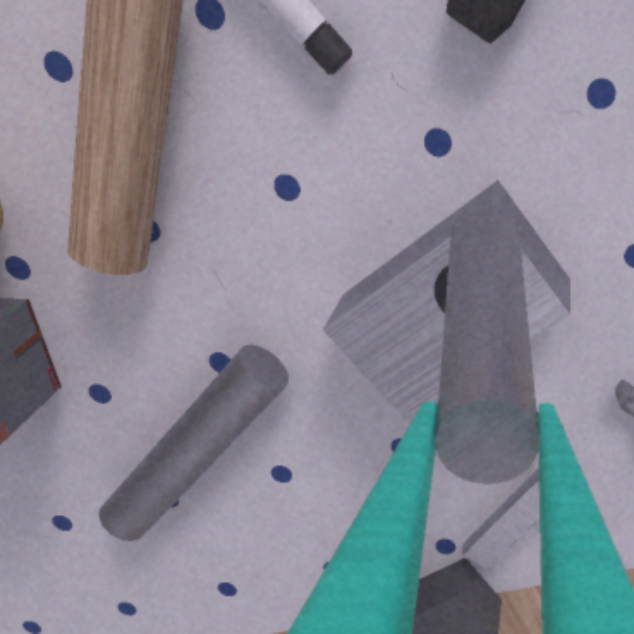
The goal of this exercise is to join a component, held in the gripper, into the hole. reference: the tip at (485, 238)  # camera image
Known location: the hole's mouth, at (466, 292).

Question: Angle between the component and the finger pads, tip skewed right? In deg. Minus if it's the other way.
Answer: -2
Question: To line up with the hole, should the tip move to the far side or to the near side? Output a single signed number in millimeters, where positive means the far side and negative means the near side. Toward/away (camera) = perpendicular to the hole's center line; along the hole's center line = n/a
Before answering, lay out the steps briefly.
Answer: Tip at (485, 238), hole at (466, 292)
Gap along the axis ≈ 3.2 mm
Pushed straight in, it lands at (486, 233)
Its miss has a component of 61.5 px to the near side
Scale that way ≈ 3.61 px/mm
Offset = 61.5 / 3.61 = 17.0 mm
Final answer: 17.0
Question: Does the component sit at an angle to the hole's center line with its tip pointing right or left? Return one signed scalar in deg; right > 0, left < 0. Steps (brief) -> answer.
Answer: Tip at (485, 238)
50 mm back along its center line: (486, 332)
If it were straight, that would be at (464, 321)
The difference has a component of 24.6 px right
At about 4.91 px/mm, that's 24.6 / 4.91 = 5.0 mm
Its rear end leans asin(5.0 / 50) = 6° that way, so its tip points left
Final answer: -6
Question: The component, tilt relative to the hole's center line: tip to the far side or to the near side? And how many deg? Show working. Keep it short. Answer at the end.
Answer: If it were straight, the component would be seen about 20° from end-on
It's seen about 22° from end-on
Its rear end leans 22 - 20 = 2° to the far side, so its tip points to the near side
Final answer: Near side, 2 degrees
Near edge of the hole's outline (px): (474, 261)
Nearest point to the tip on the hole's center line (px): (465, 297)
